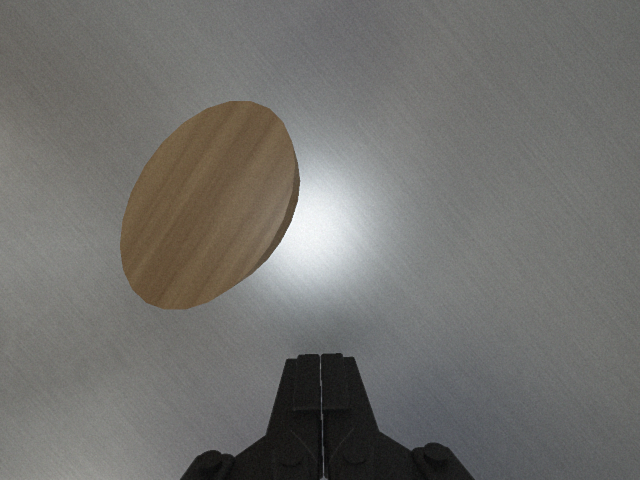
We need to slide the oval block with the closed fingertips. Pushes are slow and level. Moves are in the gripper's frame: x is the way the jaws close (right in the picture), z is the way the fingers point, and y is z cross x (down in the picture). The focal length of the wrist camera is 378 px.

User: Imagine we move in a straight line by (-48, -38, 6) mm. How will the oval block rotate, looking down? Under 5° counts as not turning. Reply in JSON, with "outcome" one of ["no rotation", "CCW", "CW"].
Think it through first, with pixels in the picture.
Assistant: The push goes from (320, 382) to (156, 261).
In the picture, it goes mostly left.
The center of mass is at (222, 209). Projected to the push's height, it's at (216, 208).
The push's line passes below the center of mass.
Pushing left, below the center of mass, turns it clockwise.
Answer: {"outcome": "CW"}

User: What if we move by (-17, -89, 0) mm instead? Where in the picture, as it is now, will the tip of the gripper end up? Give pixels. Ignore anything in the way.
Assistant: (246, 76)

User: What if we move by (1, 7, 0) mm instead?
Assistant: (326, 403)

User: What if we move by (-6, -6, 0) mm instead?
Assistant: (299, 365)

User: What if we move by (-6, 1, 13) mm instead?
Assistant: (302, 364)
